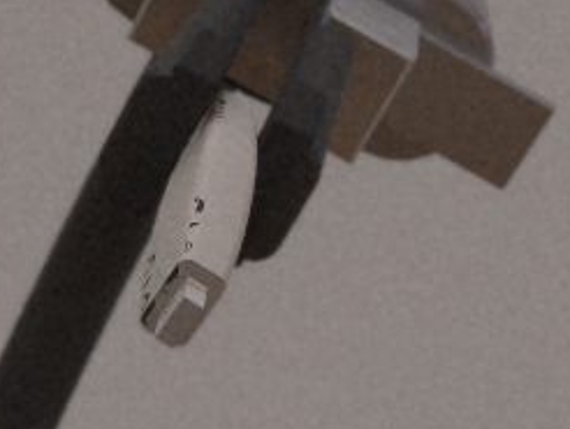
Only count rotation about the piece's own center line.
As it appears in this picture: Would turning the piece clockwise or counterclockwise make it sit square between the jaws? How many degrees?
counterclockwise, 5.0°
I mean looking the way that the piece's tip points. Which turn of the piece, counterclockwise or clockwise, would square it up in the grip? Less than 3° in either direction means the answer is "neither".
clockwise
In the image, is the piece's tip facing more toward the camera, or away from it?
toward
